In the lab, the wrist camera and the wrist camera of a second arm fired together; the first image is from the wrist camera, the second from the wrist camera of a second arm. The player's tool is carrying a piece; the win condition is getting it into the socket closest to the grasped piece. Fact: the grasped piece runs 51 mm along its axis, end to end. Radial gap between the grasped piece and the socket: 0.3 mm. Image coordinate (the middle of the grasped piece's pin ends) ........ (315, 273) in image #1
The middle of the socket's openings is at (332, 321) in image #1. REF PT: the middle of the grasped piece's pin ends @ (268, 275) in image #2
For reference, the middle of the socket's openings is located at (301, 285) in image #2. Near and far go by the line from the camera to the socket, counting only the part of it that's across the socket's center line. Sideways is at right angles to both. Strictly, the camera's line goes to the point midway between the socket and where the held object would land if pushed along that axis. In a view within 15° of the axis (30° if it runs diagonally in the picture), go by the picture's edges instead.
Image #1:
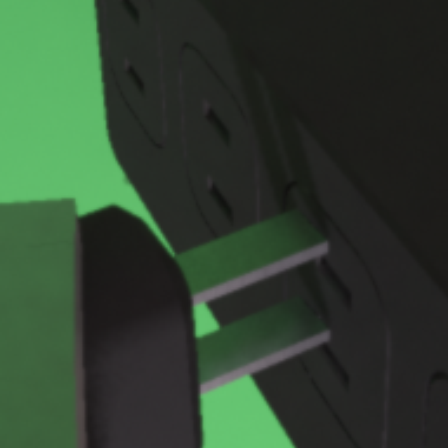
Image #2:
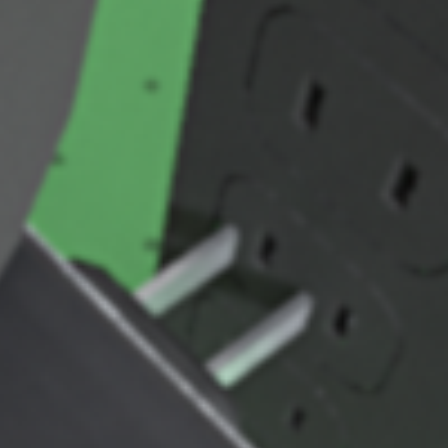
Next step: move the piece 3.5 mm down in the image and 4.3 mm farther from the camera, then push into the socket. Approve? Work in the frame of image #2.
Not yet. That move goes the wrong way. Swing the piece's tail end 4° farther from the camera, pivoting on its leading end. Roll it 3° clockwise, as seen from its tail end. Move the piece 3.5 mm down in the image and 4.3 mm closer to the camera. Then push it straight in.
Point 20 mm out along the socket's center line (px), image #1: (167, 379)
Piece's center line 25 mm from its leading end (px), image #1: (113, 356)
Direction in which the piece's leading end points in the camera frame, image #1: [0.90, -0.27, 0.33]
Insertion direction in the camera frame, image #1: [0.93, -0.24, 0.26]
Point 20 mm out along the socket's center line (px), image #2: (179, 383)
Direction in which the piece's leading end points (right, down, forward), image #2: [0.77, -0.53, 0.35]
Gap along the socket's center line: 0.4 mm
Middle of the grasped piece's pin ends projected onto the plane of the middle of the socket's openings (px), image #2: (270, 273)
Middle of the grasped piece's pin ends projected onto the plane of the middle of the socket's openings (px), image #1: (318, 272)
